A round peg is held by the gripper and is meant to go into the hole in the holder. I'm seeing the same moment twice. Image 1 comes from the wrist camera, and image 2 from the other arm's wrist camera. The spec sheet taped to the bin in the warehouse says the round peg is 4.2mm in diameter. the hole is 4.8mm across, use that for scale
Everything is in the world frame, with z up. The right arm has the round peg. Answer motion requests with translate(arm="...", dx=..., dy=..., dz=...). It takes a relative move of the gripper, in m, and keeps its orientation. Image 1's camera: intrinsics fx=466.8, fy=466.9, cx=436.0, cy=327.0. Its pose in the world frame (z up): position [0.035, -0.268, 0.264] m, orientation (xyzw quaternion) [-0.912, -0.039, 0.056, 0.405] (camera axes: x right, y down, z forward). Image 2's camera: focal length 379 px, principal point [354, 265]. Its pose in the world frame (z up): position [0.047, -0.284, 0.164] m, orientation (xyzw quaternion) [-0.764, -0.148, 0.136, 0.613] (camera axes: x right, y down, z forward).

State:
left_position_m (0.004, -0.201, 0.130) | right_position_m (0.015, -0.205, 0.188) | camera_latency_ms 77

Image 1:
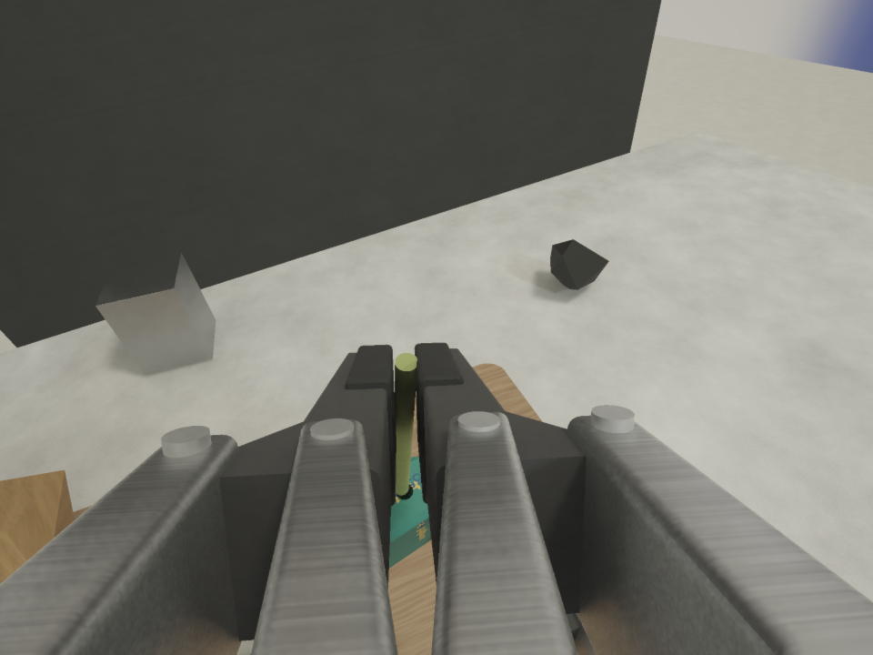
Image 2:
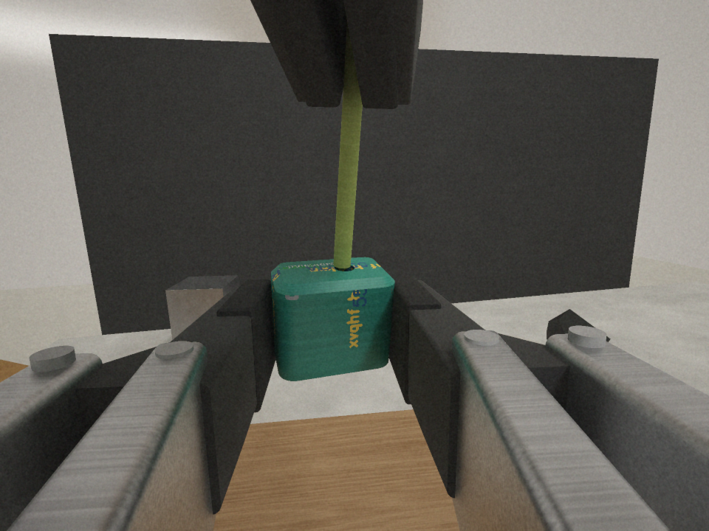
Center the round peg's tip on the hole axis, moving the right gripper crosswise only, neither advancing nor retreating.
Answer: translate(arm="right", dx=0.001, dy=-0.001, dz=0.000)
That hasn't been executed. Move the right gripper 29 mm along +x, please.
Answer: translate(arm="right", dx=0.029, dy=0.000, dz=0.000)
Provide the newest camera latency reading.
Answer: 77 ms
